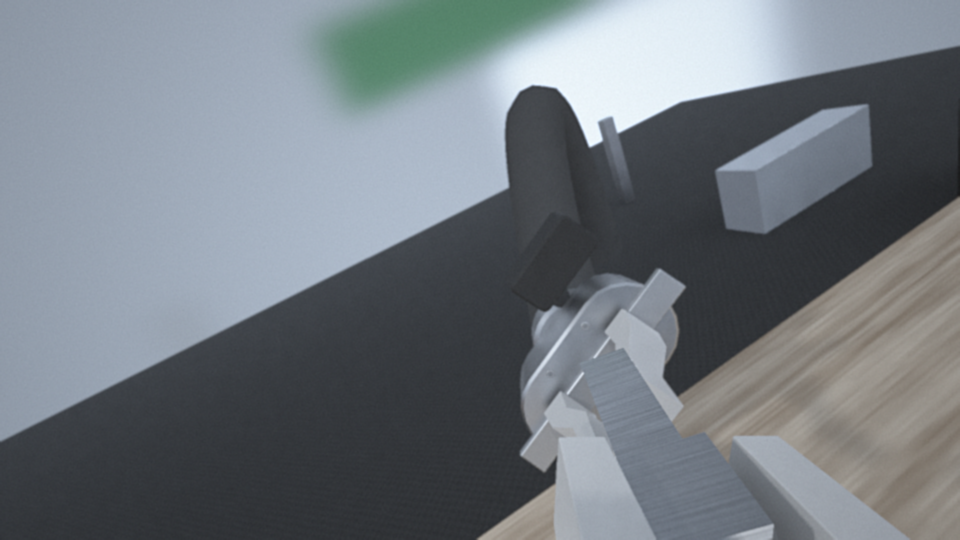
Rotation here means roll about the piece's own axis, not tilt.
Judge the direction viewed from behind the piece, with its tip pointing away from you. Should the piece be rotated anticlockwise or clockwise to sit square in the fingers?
clockwise
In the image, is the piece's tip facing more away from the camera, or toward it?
away
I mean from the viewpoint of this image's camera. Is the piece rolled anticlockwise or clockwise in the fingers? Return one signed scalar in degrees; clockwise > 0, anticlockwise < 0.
-23.7
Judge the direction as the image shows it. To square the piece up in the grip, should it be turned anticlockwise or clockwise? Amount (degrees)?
23.7° clockwise
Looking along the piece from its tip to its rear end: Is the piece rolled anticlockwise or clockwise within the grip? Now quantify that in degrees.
23.7° clockwise
